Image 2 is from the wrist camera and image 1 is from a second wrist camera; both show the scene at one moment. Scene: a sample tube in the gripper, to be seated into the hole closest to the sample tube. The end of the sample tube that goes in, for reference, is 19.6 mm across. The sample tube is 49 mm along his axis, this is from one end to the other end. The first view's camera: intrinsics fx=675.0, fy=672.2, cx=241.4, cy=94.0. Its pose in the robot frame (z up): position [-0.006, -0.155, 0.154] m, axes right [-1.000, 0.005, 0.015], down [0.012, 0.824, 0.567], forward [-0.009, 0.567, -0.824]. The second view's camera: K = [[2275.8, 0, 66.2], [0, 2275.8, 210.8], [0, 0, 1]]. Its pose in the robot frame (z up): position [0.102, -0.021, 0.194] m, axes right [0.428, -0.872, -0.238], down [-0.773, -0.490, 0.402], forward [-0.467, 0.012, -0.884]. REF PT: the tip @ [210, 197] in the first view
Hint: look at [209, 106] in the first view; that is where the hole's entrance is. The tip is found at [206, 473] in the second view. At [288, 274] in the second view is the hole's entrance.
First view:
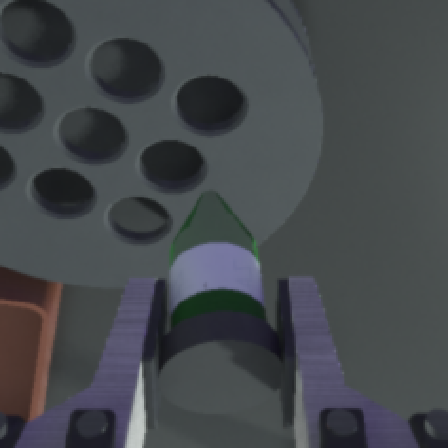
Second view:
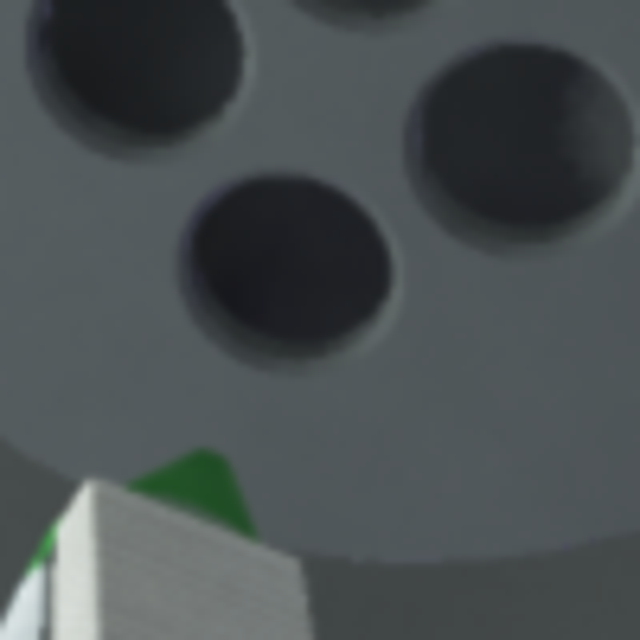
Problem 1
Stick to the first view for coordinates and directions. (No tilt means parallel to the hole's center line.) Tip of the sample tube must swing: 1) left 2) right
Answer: 2
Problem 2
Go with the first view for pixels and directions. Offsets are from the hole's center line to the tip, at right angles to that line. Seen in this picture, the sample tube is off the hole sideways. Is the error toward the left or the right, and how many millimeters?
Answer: Toward the right, 1.1 mm
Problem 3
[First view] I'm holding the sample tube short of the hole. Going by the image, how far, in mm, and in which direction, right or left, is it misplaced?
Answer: 1.1 mm, right
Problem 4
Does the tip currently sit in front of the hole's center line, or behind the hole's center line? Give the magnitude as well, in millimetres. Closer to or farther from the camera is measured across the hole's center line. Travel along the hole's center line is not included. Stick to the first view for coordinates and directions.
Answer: behind, 0.6 mm
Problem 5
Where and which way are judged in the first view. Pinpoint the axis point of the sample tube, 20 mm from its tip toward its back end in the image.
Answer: [214, 259]
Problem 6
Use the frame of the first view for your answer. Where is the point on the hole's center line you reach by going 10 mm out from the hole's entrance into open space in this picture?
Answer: [208, 126]
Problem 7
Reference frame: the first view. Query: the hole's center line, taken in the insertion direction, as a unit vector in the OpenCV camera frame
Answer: [-0.01, -0.57, 0.82]
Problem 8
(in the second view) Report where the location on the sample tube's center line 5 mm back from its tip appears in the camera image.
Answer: [193, 507]
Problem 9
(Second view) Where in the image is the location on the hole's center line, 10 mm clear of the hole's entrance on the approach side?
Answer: [272, 319]
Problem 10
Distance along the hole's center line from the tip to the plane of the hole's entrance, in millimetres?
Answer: 38.1 mm
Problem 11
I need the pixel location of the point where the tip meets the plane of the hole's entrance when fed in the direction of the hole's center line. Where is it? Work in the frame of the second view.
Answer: [277, 279]
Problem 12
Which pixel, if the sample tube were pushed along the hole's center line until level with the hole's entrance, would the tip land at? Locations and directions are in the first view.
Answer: [213, 108]
